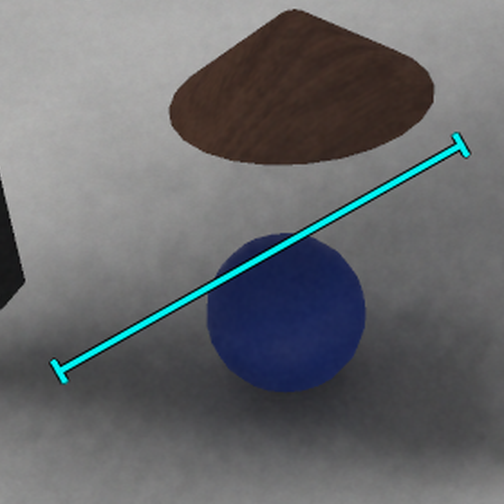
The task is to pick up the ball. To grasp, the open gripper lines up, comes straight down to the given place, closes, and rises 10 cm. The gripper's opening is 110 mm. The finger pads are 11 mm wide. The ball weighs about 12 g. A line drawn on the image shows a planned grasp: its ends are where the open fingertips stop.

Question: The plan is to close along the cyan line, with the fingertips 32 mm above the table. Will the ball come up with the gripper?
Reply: No.
